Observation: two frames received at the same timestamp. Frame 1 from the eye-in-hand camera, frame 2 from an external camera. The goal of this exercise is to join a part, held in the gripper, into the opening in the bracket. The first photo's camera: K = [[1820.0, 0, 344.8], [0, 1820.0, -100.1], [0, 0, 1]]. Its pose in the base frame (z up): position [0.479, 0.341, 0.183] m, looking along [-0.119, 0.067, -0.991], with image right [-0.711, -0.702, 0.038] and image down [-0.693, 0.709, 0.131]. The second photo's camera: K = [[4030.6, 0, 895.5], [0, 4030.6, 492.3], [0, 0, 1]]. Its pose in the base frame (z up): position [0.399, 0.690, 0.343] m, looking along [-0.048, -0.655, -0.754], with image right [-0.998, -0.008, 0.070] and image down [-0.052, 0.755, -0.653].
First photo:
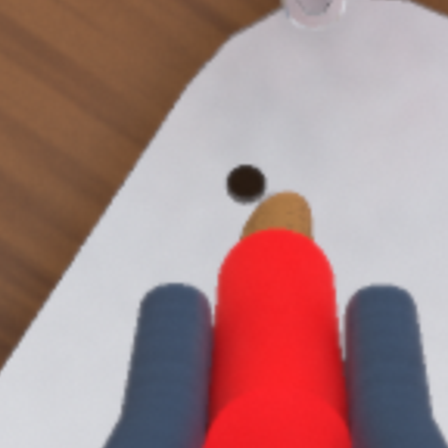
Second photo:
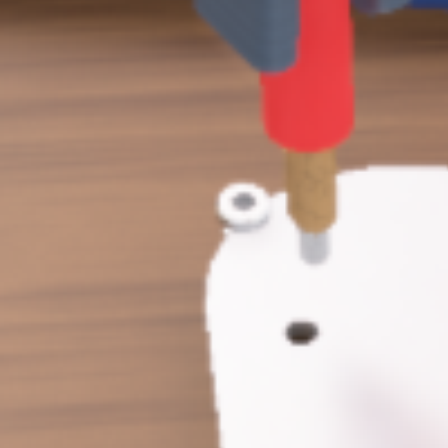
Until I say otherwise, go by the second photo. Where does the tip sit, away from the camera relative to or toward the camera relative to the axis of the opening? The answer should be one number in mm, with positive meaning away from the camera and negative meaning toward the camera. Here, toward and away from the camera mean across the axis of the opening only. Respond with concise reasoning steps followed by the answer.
The second photo: tip at [314, 256], opening at [301, 332]
The first photo: tip at [274, 208], opening at [246, 184]
Let g be the gap along the axis, d the offset away from the second photo's camera, and s the offset to the right in the second photo
s ≈ 1.9 mm
In the second photo it looks 8.4 mm out along the axis: 0.68 g + 0.73 d = 8.4
In the first photo it looks 2.1 mm out along the axis: 0.28 g - 0.81 d + 0.52 s = 2.1
Solving: g = 10.1 mm, d = 2.1 mm
So: 2.1
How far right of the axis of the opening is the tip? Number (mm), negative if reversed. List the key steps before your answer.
Tip at [314, 256], opening at [301, 332]
Gap along the axis ≈ 10.0 mm
Pushed straight in, it lands at [318, 317]
Its miss has a component of 17.4 px right
Scale that way ≈ 8.94 px/mm
Offset = 17.4 / 8.94 = 1.9 mm
So: 1.9
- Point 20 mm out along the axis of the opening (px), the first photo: [242, 249]
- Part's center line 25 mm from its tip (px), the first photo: [276, 303]
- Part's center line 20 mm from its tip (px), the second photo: [308, 126]
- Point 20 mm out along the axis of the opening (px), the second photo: [294, 206]
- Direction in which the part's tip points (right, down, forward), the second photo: [-0.08, 0.65, 0.75]
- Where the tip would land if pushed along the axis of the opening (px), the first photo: [274, 178]
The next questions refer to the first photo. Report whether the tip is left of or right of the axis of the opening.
Right
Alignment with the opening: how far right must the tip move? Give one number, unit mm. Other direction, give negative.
-2.8
